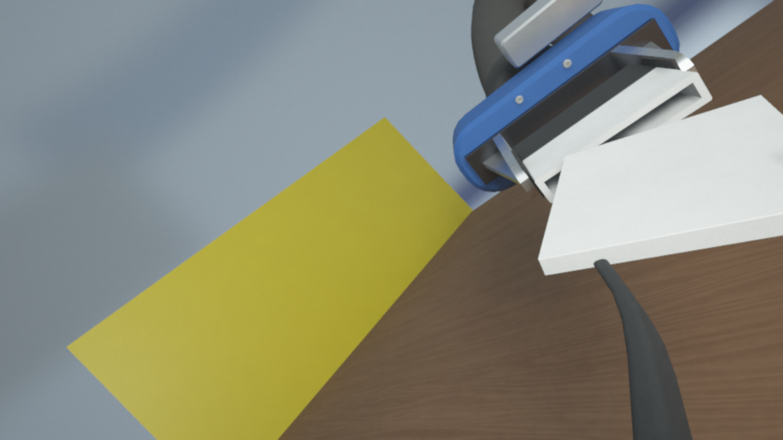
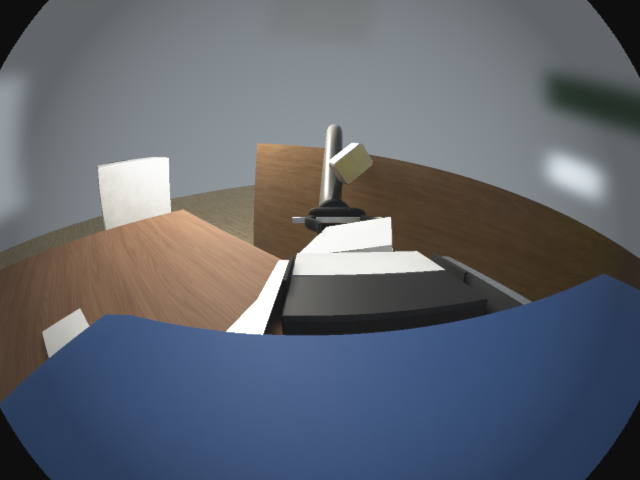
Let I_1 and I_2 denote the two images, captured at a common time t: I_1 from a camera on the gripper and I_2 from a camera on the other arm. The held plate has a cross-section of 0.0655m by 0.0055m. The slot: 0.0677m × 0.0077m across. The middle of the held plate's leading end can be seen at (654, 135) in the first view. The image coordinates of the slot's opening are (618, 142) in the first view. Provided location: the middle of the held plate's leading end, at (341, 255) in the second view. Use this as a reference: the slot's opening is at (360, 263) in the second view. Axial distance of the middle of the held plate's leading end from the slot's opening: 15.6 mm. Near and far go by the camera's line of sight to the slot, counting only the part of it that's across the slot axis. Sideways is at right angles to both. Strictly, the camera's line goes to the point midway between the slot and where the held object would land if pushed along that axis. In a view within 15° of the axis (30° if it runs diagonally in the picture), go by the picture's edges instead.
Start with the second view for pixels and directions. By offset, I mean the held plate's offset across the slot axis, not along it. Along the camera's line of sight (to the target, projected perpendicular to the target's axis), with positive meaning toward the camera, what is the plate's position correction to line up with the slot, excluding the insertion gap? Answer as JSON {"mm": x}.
{"mm": -4.7}
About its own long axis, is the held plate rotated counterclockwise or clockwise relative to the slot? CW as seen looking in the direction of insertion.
clockwise
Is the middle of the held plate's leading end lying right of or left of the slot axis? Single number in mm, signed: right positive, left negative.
-7.7
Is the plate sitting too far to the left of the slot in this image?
Yes
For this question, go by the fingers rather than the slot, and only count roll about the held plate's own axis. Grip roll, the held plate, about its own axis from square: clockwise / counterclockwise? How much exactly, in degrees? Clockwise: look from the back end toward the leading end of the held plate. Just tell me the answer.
clockwise, 14 degrees
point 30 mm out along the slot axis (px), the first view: (649, 160)
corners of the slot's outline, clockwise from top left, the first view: (543, 182), (692, 82), (702, 97), (553, 195)
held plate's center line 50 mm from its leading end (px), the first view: (666, 188)
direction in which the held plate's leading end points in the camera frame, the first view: [0.41, -0.47, 0.79]
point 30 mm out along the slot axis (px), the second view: (351, 250)
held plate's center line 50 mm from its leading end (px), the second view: (353, 233)
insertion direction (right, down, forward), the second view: [0.02, 0.22, -0.98]
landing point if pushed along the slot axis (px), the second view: (345, 262)
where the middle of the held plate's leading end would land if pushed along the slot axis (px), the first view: (637, 127)
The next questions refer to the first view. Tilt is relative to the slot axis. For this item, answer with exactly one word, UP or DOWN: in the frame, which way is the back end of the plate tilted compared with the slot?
DOWN
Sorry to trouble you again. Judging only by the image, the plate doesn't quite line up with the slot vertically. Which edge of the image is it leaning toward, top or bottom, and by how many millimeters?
Top, 8.4 mm
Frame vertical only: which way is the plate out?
Toward the top
